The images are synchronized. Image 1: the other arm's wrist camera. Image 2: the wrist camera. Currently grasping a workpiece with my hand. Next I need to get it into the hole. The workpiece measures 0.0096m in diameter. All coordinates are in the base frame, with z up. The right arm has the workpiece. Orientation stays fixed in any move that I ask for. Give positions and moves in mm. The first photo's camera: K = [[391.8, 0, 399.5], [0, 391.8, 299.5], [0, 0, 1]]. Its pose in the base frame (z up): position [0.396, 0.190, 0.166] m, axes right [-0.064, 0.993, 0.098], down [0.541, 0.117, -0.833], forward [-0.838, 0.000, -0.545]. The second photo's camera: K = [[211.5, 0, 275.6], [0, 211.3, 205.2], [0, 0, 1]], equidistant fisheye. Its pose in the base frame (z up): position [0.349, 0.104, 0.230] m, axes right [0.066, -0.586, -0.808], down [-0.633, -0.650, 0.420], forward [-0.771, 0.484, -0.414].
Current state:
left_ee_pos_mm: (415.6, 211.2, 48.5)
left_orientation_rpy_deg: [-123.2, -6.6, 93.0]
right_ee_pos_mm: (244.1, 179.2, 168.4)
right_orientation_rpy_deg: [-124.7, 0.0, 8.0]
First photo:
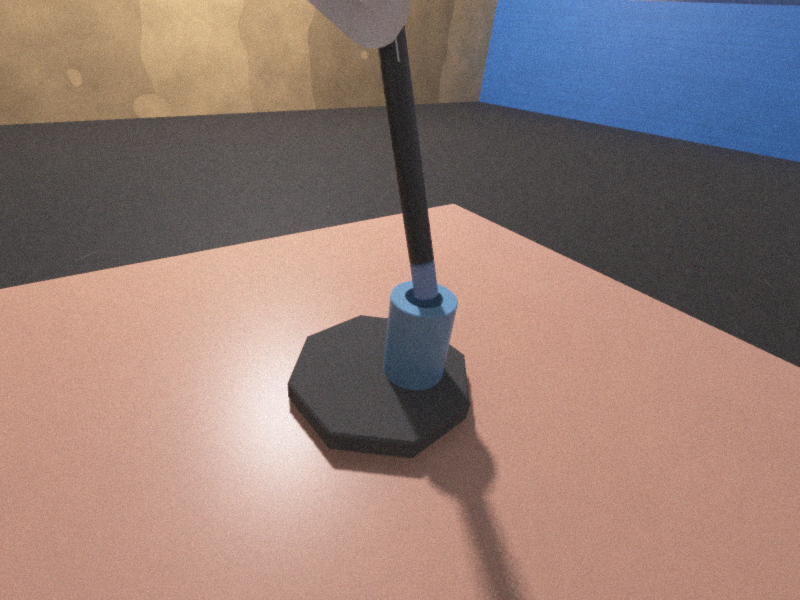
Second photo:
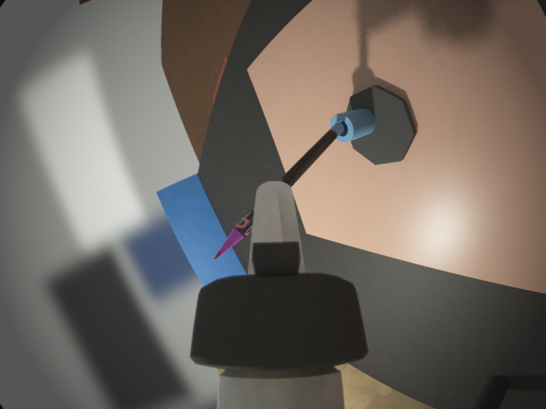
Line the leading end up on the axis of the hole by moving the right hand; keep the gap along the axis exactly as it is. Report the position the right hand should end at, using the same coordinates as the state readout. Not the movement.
(242.6, 178.4, 168.4)

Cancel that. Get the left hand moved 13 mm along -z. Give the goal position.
(415.6, 211.2, 35.5)
